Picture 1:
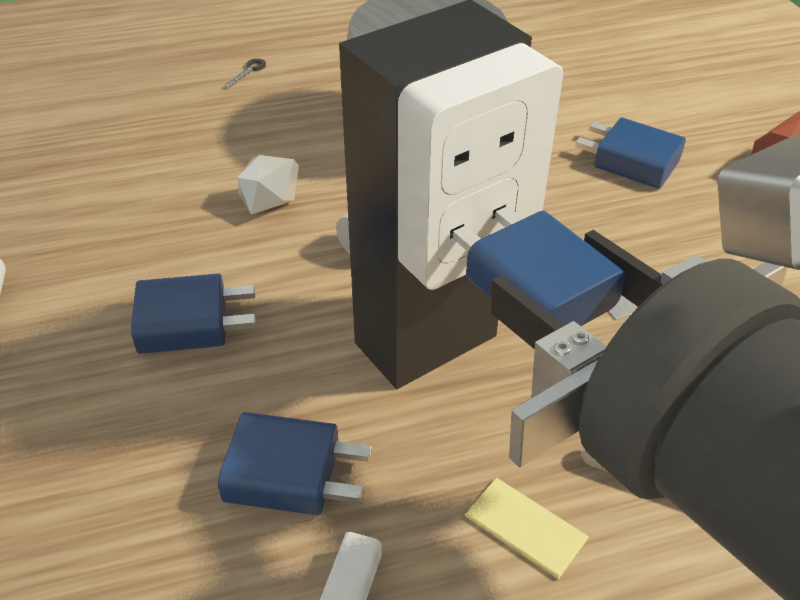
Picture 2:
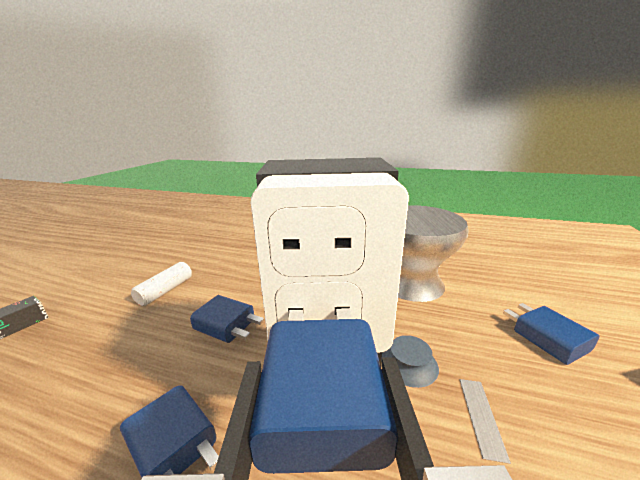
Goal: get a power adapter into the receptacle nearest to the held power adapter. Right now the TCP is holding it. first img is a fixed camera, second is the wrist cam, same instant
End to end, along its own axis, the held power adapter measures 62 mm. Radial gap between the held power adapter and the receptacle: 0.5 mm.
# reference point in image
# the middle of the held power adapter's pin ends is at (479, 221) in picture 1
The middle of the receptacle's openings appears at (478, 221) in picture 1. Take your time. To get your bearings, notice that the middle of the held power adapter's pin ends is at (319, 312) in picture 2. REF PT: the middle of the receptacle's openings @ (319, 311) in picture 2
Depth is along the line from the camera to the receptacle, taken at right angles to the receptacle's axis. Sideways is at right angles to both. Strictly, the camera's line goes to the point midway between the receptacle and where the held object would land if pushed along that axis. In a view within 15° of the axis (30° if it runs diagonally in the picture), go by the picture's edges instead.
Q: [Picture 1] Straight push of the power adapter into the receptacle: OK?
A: Yes. It's lined up and straight, so guide it straight in.

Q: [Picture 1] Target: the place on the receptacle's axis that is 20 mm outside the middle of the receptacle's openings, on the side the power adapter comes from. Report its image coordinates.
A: (509, 247)

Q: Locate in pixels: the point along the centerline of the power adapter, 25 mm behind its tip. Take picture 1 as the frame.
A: (519, 254)

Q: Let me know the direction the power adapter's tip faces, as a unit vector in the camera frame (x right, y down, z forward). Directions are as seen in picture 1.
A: [-0.57, -0.58, 0.58]

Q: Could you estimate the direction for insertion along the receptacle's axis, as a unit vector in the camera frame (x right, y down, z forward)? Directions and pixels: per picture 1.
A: [-0.57, -0.59, 0.57]

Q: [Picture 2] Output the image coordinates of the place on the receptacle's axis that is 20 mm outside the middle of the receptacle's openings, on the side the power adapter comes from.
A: (319, 342)

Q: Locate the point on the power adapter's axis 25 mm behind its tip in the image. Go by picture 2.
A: (320, 352)

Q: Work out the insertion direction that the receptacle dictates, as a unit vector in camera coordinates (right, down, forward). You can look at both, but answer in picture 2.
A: [-0.02, -0.42, 0.91]

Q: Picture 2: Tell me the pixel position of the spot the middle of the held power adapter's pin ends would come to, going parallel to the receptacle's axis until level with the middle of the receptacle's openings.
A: (319, 311)

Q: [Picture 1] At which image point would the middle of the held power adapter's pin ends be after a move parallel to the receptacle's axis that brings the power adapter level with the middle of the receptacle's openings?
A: (479, 221)
